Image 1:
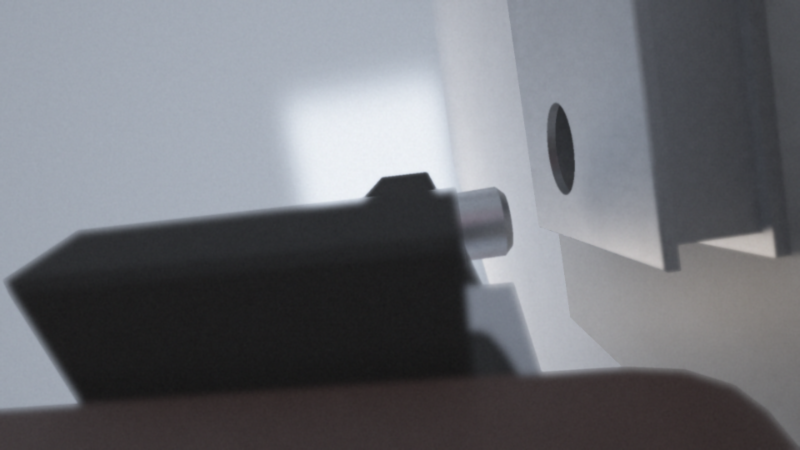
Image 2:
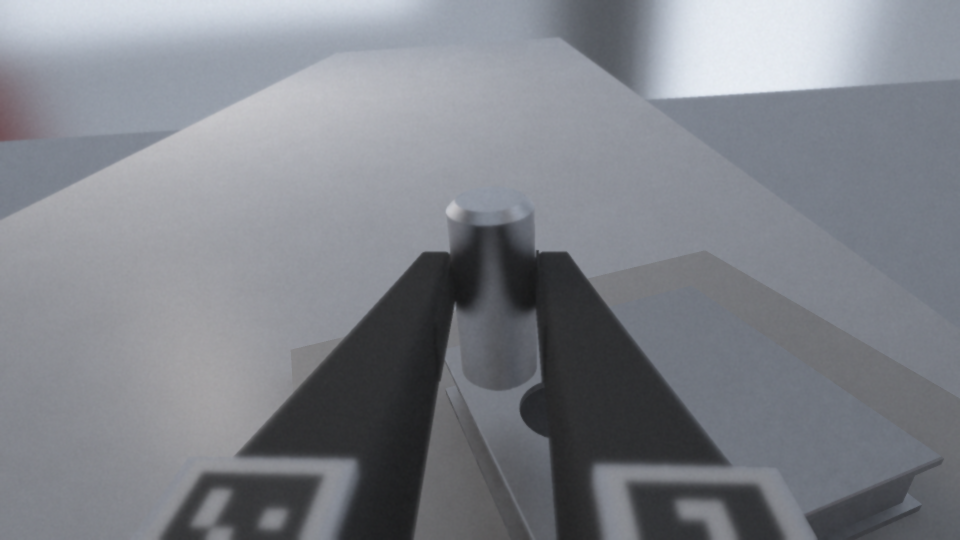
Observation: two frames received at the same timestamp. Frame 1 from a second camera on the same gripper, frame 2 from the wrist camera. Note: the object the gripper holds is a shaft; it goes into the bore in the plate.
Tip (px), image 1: [507, 219]
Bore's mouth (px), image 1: [559, 149]
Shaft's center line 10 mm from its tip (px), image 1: [469, 225]
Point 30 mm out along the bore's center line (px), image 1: [440, 169]
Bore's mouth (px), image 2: [563, 407]
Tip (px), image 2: [499, 371]
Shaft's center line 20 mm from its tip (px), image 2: [495, 302]
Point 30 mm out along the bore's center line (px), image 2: [564, 310]
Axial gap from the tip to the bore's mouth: 14.7 mm
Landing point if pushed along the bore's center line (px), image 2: [502, 416]
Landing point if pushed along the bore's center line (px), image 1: [564, 211]
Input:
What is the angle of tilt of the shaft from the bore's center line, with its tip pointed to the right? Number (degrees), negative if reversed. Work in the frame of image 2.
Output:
0
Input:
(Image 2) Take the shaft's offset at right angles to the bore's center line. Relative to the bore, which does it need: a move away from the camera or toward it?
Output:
away
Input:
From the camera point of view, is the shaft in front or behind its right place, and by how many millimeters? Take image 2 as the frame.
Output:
In front, 3.2 mm
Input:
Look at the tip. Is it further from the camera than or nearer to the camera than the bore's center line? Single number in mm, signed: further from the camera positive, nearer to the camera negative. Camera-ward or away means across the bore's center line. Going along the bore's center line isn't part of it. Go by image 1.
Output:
+3.6
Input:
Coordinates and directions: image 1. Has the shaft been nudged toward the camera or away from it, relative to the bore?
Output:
Away from it
